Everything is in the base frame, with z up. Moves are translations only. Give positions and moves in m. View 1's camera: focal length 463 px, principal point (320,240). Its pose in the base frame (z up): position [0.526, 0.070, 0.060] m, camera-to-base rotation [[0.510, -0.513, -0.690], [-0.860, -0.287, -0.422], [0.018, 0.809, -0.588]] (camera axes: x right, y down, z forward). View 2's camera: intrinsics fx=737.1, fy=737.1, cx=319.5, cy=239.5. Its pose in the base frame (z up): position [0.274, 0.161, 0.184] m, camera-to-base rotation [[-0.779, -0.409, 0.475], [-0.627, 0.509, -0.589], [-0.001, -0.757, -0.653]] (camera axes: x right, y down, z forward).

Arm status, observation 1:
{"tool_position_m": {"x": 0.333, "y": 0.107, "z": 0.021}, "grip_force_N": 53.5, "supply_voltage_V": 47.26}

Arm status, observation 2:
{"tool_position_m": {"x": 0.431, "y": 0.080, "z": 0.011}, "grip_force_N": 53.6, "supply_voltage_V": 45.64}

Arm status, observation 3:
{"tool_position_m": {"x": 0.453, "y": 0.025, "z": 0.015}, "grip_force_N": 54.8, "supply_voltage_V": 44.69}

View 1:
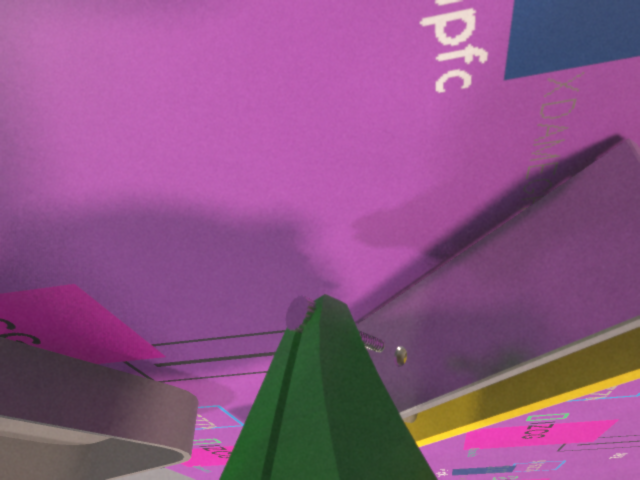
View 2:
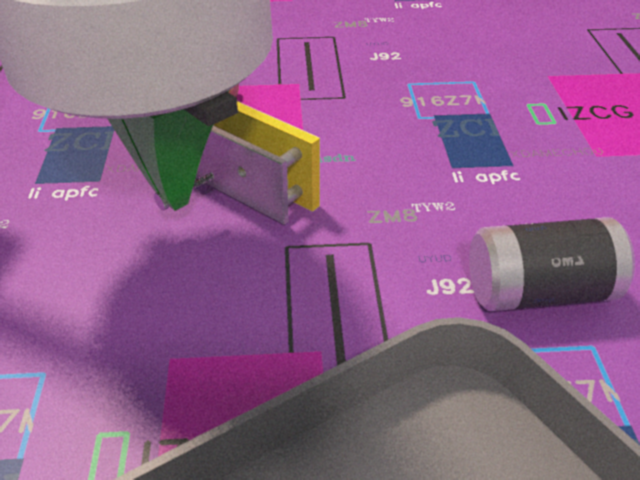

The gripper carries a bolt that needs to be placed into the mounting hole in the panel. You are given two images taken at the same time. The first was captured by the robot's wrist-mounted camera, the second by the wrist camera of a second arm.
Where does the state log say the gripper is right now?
{"x": 0.453, "y": 0.025, "z": 0.015}
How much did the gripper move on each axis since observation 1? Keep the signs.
{"x": 0.120, "y": -0.082, "z": -0.006}
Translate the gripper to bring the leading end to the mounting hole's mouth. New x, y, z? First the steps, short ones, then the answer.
Now at {"x": 0.453, "y": 0.025, "z": 0.015}
Move by {"x": -0.006, "y": -0.010, "z": -0.002}
x: 0.453 - 0.006 = 0.447
y: 0.025 - 0.010 = 0.015
z: 0.015 - 0.002 = 0.013
Answer: {"x": 0.447, "y": 0.015, "z": 0.013}
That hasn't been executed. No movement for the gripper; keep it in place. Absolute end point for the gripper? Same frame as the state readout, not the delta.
{"x": 0.453, "y": 0.025, "z": 0.015}
